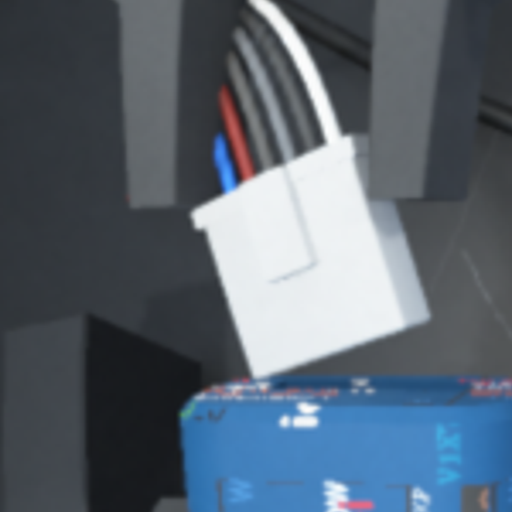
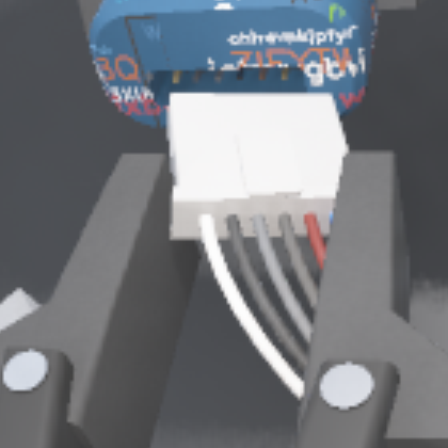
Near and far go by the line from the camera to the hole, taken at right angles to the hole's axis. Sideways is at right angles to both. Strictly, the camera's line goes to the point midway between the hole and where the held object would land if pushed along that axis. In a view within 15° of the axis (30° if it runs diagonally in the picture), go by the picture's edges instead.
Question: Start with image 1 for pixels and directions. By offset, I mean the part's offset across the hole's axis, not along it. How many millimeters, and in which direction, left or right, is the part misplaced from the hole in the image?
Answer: 3 mm, left

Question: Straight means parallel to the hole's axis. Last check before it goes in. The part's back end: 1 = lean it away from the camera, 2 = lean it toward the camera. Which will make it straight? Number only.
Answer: 2

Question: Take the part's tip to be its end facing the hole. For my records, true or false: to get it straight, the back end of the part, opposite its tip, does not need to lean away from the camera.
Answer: True

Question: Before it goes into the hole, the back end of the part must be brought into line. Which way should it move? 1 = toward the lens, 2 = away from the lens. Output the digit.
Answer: 1

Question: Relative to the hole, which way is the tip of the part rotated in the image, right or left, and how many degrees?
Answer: Right, 17 degrees

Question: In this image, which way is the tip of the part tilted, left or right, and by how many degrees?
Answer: Right, 17 degrees

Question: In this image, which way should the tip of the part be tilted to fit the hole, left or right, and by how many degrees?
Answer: Left, 17 degrees

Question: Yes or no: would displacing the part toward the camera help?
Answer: Yes

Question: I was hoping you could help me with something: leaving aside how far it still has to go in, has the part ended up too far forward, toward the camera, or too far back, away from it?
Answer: back

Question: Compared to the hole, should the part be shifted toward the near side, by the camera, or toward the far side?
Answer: Toward the near side, 2 mm.
